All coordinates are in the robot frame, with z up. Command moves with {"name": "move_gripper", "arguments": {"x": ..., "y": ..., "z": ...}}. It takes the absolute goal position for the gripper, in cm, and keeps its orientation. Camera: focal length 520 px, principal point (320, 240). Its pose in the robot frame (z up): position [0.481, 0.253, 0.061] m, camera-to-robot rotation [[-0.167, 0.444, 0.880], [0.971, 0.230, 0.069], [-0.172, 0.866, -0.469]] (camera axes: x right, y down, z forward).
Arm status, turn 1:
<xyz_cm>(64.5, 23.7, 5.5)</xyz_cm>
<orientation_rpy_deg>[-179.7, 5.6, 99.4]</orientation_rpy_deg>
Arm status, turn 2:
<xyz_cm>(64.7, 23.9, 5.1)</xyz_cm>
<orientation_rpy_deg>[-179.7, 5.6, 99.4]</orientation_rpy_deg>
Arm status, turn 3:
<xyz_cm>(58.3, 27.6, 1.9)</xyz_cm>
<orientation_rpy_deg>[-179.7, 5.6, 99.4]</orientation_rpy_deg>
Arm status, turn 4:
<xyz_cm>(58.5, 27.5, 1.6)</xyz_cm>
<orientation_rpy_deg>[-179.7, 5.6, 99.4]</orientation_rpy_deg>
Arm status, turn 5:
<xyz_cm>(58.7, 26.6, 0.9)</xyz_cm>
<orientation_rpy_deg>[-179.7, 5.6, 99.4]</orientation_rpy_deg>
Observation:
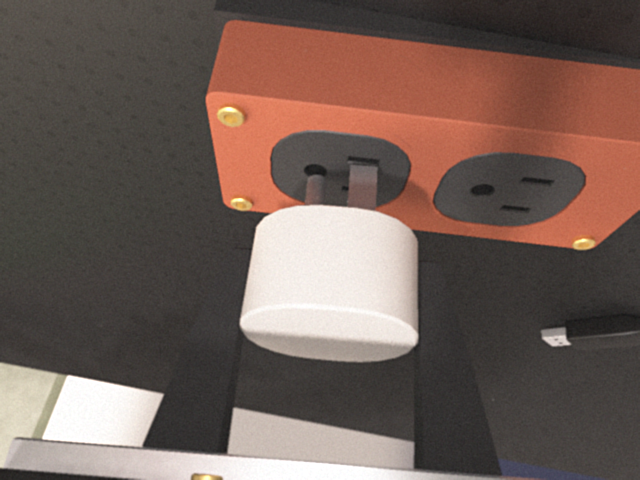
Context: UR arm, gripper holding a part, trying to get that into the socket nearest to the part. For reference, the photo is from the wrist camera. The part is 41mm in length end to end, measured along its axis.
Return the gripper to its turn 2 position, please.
{"name": "move_gripper", "arguments": {"x": 64.7, "y": 23.9, "z": 5.1}}
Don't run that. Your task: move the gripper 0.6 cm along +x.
{"name": "move_gripper", "arguments": {"x": 59.3, "y": 26.6, "z": 0.9}}
